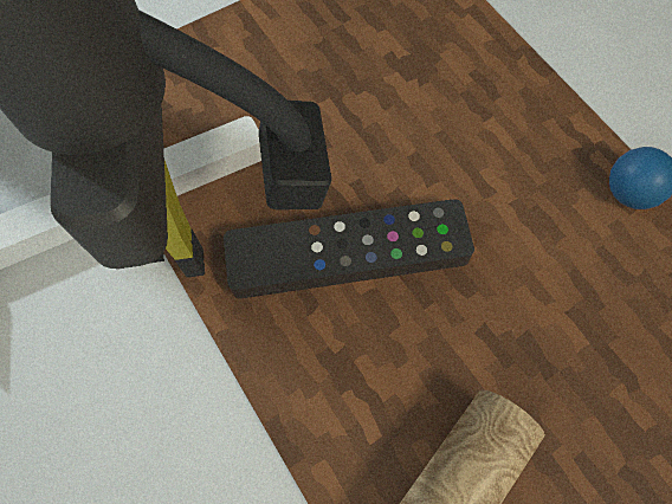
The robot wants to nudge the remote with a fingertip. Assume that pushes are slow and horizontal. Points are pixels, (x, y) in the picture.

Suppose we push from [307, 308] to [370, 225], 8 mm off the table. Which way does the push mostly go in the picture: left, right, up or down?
up

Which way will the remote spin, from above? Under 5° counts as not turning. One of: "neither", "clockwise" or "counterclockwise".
neither
